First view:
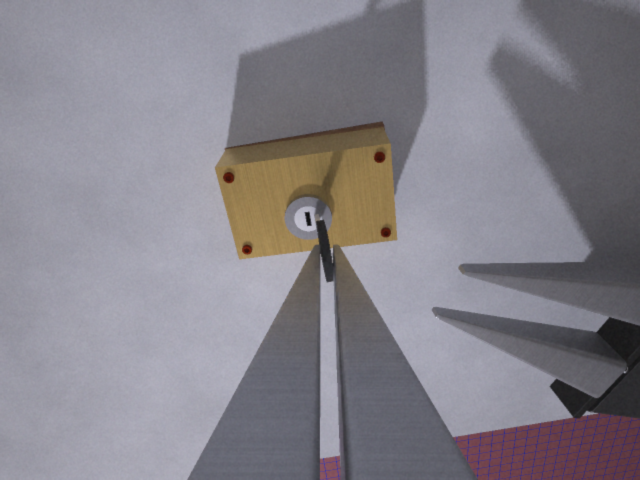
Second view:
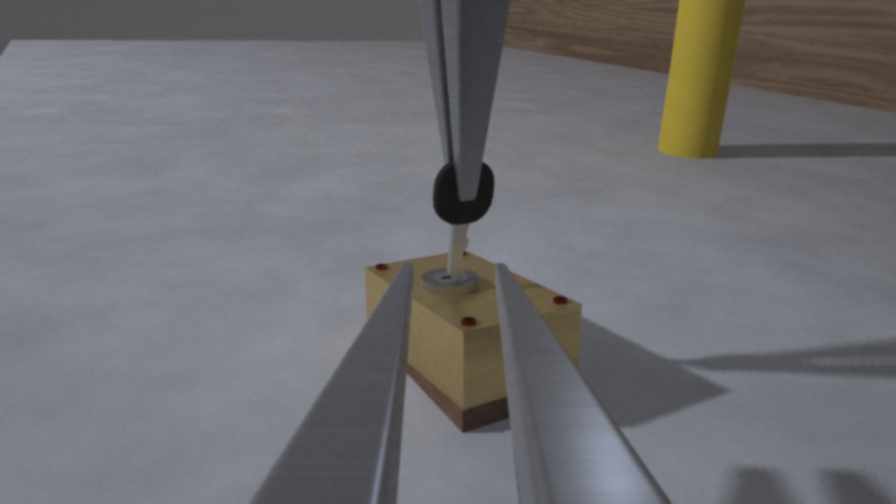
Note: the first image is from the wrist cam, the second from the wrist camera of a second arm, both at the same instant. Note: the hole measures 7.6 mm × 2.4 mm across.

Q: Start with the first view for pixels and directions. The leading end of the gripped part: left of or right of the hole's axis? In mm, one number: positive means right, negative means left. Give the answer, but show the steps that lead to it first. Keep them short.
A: Leading end at [316, 217], hole at [308, 218]
Gap along the axis ≈ 0.3 mm
Pushed straight in, it lands at [316, 217]
Its miss has a component of 8.3 px right
Scale that way ≈ 2.08 px/mm
Offset = 8.3 / 2.08 = 4.0 mm
=> 4.0
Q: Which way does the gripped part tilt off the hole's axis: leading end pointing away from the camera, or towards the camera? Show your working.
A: Leading end at [316, 217]
30 mm back along its center line: [323, 245]
If it were straight, that would be at [315, 249]
The difference has a component of 3.5 px towards the camera
At about 2.07 px/mm, that's 3.5 / 2.07 = 1.7 mm
Its back end leans asin(1.7 / 30) = 3° that way, so its leading end points away from the camera
=> away
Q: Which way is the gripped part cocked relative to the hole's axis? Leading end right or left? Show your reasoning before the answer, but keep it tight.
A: Leading end at [316, 217]
30 mm back along its center line: [323, 245]
If it were straight, that would be at [315, 249]
The difference has a component of 7.7 px right
At about 2.38 px/mm, that's 7.7 / 2.38 = 3.2 mm
Its back end leans asin(3.2 / 30) = 6° that way, so its leading end points left
=> left
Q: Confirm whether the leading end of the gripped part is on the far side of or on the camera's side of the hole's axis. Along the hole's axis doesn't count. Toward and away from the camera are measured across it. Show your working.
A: The first view: leading end at [316, 217], hole at [308, 218]
The second view: leading end at [455, 278], hole at [450, 276]
Let g be the gap along the axis, d the offset away from the first view's camera, and s the offset to the right in the first view
s ≈ 4.0 mm
In the first view it looks -0.7 mm out along the axis: 0.44 g + 0.9 d - 0.02 s = -0.7
In the second view it looks -0.8 mm out along the axis: 0.95 g - 0.11 d - 0.3 s = -0.8
Solving: g = 0.3 mm, d = -0.8 mm
=> camera's side
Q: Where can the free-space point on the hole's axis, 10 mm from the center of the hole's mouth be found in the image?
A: [307, 228]
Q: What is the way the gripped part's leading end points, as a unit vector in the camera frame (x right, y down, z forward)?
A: [-0.11, -0.43, 0.90]
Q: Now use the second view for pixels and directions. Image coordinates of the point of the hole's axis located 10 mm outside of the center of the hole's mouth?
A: [450, 252]
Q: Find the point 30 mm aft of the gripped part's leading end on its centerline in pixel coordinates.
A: [462, 204]
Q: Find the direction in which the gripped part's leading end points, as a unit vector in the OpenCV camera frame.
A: [-0.08, 0.93, 0.37]
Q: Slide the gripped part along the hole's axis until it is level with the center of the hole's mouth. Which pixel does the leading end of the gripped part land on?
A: [455, 279]
